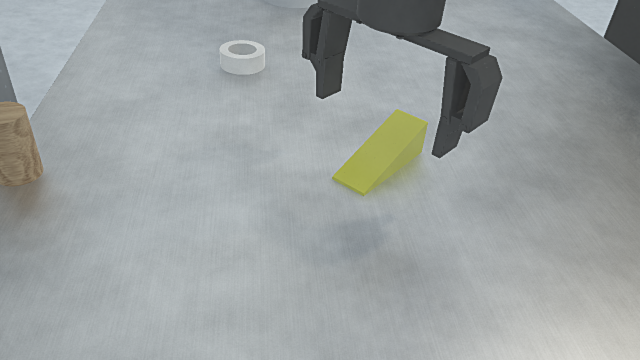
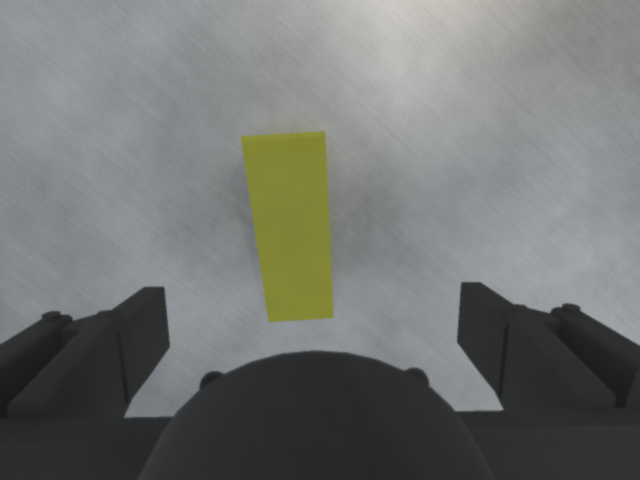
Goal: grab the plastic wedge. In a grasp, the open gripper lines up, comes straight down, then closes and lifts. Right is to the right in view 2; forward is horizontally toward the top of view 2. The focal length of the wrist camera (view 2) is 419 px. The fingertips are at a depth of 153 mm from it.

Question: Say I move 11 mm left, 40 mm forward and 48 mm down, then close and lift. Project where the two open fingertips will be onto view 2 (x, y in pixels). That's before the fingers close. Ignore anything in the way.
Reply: (170, 191) and (405, 189)

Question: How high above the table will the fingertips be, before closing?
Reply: 10 mm

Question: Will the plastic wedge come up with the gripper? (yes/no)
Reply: yes
